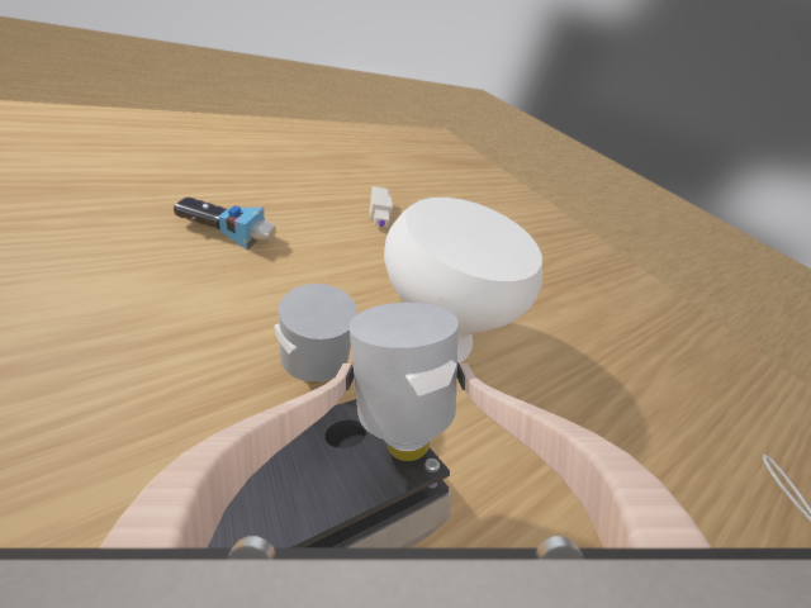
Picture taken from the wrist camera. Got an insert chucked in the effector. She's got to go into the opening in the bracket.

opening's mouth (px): [345, 433]
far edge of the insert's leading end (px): [406, 431]
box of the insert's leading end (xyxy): [388, 431, 428, 461]
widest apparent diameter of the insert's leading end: 40 px
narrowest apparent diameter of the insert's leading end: 30 px
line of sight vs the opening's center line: 50.5°
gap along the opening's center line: 1.9 mm
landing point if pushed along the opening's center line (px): [408, 448]
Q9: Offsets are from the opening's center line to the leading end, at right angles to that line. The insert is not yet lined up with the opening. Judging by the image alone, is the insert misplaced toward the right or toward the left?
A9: Toward the right
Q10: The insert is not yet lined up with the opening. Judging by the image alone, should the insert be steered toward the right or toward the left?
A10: Toward the left
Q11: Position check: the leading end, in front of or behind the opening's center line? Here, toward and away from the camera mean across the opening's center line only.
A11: in front
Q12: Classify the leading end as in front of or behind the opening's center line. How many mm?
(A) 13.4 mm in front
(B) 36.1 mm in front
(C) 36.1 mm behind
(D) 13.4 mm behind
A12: A
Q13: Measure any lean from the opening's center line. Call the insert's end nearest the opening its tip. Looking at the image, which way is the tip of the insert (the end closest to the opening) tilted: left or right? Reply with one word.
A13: right
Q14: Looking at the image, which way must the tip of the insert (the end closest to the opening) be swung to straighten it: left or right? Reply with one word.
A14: left
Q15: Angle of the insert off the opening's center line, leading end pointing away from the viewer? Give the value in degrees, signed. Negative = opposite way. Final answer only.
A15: +1.8
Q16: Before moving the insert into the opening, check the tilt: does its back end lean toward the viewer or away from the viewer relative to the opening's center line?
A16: toward
